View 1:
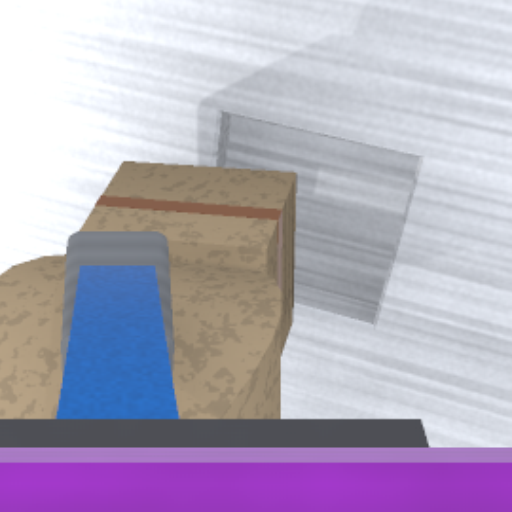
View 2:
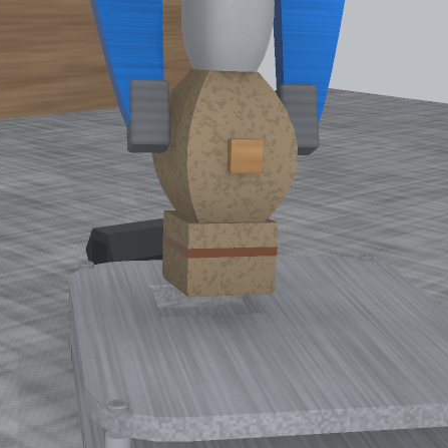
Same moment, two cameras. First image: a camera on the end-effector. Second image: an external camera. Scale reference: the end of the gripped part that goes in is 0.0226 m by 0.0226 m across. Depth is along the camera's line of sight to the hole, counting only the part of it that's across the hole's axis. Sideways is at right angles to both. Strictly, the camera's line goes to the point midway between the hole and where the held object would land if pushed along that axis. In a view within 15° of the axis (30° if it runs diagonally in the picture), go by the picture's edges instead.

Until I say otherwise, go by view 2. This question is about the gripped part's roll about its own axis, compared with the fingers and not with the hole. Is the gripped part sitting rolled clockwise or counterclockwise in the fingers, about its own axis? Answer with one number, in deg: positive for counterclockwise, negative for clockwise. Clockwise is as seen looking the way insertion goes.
7
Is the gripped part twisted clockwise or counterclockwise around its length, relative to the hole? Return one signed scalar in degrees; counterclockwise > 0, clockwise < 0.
8
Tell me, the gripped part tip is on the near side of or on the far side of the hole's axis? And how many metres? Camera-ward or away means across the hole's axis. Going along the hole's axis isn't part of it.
near side, 0.010 m
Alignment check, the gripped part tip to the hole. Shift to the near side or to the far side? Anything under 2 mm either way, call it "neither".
far side
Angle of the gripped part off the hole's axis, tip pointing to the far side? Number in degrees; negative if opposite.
-5
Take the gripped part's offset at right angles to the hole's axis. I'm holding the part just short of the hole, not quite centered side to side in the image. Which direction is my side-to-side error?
Rightward.
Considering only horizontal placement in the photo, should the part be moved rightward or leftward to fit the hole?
It should be moved leftward.
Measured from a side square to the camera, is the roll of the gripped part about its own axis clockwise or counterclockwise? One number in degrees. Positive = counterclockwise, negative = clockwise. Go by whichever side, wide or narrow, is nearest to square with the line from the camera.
19
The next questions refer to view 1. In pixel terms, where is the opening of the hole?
(300, 225)
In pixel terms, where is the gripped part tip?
(213, 239)
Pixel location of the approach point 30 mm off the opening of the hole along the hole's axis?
(228, 354)
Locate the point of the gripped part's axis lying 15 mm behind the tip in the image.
(182, 305)
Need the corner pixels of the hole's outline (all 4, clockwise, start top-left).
(220, 114), (418, 159), (372, 326), (202, 279)
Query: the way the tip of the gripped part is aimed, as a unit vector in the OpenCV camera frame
[0.32, -0.70, 0.64]
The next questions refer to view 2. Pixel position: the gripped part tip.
(217, 286)
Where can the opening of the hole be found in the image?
(204, 298)
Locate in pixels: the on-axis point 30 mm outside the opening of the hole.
(207, 187)
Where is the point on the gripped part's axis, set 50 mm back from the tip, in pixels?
(223, 87)
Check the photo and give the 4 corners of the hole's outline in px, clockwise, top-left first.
(150, 285), (242, 282), (263, 312), (162, 315)
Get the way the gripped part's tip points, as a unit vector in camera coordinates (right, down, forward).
[-0.04, 0.99, 0.17]
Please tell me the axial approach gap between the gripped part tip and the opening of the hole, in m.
0.006 m
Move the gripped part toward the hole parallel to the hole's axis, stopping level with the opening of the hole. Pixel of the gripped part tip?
(216, 310)
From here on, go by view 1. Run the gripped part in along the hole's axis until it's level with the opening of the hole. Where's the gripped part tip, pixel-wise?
(228, 216)
